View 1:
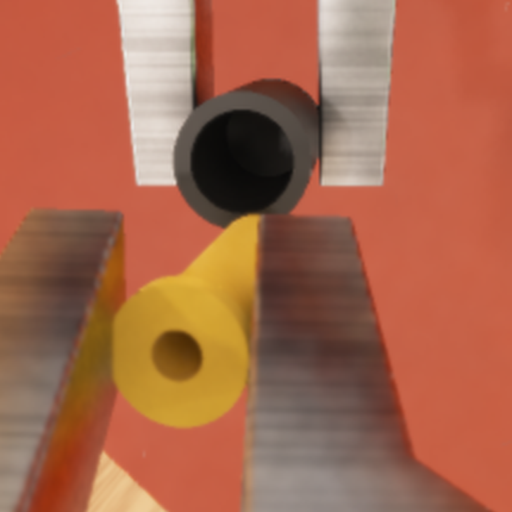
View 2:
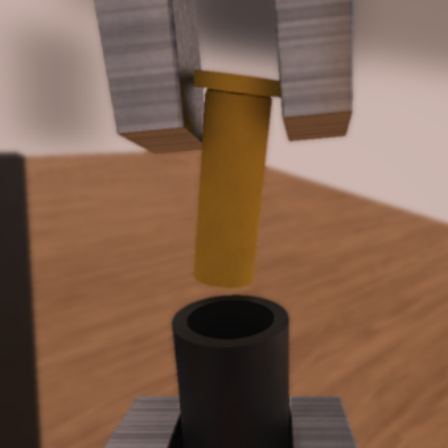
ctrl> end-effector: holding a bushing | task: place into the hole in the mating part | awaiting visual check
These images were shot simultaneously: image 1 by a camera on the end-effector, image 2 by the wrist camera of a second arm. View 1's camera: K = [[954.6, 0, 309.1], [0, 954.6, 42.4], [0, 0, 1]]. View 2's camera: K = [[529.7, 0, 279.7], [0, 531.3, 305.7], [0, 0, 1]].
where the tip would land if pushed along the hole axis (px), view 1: [259, 251]
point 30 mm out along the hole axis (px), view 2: [218, 69]
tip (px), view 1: [257, 254]
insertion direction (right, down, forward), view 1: [0.06, -0.01, 1.00]
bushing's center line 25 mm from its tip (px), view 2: [239, 96]
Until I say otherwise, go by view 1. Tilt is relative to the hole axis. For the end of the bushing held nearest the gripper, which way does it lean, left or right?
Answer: left
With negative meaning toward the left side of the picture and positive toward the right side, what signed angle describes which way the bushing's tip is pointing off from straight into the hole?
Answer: +7°
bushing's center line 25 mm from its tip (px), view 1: [186, 343]
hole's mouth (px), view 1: [241, 161]
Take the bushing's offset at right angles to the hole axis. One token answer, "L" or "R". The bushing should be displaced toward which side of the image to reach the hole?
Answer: L
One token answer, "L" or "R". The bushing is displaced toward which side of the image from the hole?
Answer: R
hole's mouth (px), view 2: [230, 318]
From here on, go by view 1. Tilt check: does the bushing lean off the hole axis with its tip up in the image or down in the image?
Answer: up
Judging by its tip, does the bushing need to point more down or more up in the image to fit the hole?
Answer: down
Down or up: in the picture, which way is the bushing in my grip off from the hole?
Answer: down
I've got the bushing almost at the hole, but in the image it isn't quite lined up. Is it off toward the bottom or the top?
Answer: bottom
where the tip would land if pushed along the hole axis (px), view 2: [223, 288]
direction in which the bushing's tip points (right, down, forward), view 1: [0.18, -0.08, 0.98]
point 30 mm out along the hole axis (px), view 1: [192, 211]
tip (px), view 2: [223, 277]
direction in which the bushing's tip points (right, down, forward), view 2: [-0.12, 0.92, 0.36]
